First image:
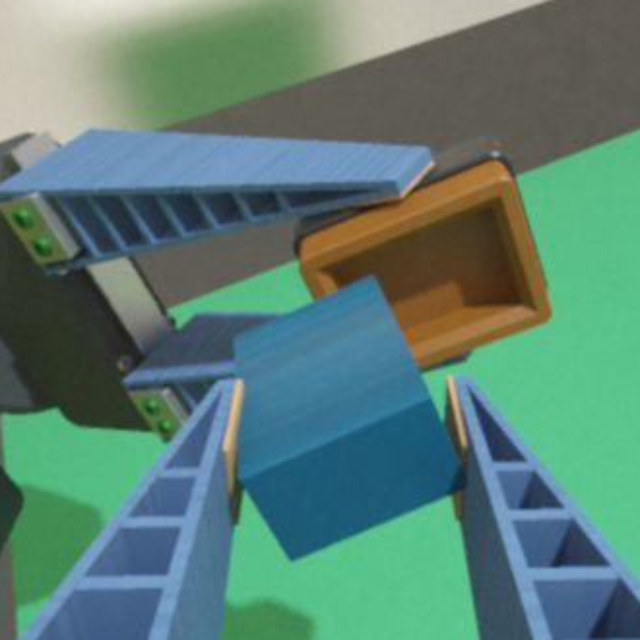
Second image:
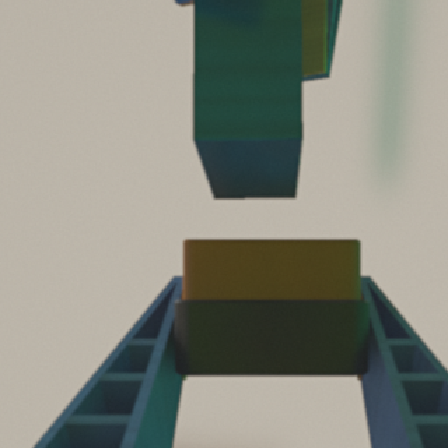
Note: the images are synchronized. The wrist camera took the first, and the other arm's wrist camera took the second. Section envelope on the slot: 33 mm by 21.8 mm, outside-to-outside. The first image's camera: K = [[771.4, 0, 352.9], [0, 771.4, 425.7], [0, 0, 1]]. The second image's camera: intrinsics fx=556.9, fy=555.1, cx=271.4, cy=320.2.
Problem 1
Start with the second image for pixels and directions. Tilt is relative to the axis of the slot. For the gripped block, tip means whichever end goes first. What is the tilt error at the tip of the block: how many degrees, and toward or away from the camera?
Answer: 8° toward the camera
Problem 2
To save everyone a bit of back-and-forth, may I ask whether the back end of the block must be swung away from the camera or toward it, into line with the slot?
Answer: Toward
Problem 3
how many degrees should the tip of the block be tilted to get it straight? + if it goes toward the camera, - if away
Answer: -8°
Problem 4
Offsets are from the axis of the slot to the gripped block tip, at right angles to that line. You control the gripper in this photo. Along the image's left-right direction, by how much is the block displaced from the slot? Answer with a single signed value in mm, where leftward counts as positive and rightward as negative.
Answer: +4 mm
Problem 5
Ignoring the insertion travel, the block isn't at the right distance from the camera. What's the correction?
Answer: Move it farther from the camera.
